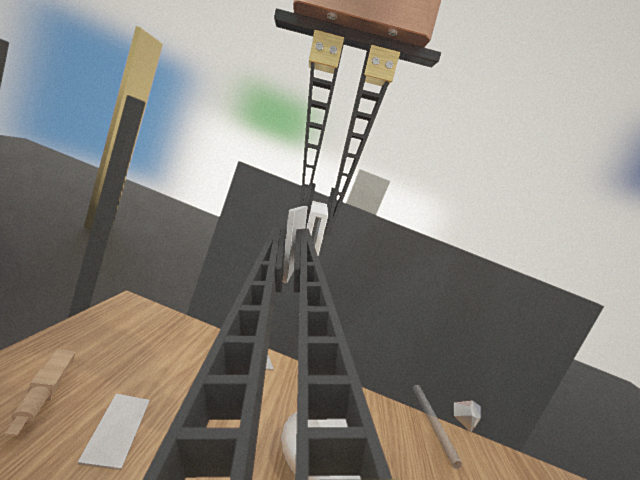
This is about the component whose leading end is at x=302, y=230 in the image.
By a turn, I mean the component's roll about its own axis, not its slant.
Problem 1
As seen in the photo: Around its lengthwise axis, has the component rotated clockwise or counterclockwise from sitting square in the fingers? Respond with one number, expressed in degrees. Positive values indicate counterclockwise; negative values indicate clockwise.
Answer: -5
